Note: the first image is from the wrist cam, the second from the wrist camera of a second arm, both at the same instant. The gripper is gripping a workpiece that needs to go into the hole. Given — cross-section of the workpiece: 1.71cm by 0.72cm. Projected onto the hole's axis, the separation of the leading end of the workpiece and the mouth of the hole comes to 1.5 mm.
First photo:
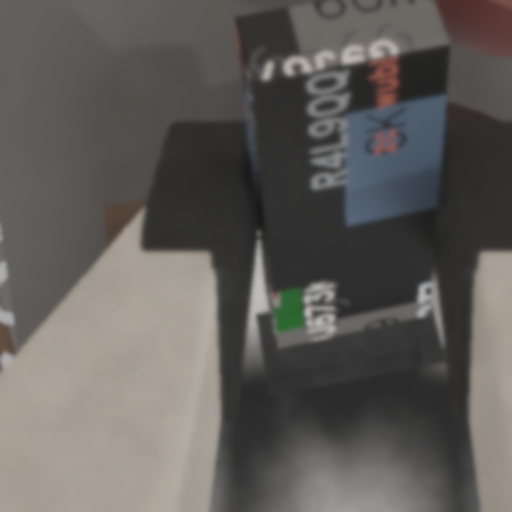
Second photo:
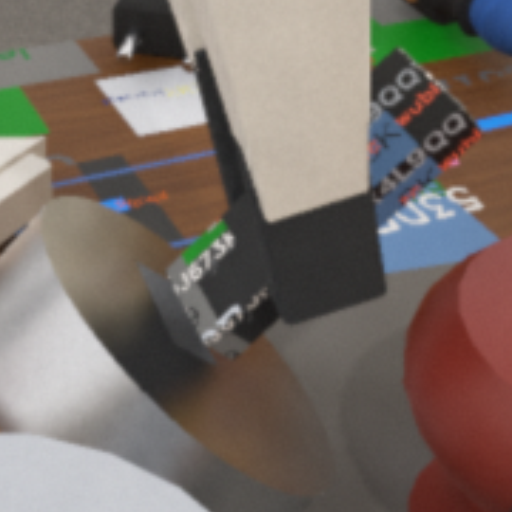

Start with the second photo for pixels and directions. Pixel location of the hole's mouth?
(175, 312)
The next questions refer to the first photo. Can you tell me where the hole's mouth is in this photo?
(349, 337)
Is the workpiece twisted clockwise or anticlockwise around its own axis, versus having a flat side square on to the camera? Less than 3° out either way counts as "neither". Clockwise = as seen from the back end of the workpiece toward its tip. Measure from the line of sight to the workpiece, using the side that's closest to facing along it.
Anticlockwise
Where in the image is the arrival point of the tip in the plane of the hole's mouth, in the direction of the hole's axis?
(346, 310)
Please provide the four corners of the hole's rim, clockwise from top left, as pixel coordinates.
(255, 313), (426, 282), (446, 362), (269, 395)
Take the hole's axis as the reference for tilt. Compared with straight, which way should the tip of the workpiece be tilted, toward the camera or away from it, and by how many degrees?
Away from the camera, 2°
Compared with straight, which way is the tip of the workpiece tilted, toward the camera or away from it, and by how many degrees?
Toward the camera, 2°
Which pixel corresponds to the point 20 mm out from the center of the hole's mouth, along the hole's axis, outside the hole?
(350, 250)
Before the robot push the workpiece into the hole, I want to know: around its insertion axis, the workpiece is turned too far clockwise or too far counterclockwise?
Too far counterclockwise
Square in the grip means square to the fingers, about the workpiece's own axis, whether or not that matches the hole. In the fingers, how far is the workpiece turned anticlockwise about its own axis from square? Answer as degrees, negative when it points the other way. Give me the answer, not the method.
13
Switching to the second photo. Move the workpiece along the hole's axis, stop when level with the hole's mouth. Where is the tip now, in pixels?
(190, 321)
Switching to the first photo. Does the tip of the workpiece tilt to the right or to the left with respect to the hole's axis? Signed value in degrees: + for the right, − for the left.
1
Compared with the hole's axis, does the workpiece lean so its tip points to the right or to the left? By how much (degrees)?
Right, 1°
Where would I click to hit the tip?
(346, 304)
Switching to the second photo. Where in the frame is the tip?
(197, 315)
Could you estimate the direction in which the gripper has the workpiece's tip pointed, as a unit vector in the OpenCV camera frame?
[-0.69, 0.66, 0.29]
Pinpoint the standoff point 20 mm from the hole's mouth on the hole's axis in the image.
(267, 220)
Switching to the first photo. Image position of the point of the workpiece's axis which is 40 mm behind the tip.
(342, 86)
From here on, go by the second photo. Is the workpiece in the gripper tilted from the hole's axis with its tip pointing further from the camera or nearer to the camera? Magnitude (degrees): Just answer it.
Nearer, 2°
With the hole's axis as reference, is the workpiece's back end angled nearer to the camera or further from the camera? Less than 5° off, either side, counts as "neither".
neither
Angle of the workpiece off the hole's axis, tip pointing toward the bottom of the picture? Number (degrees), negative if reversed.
-1
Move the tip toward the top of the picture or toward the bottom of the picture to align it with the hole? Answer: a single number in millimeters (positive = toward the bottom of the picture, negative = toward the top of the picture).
-2.7
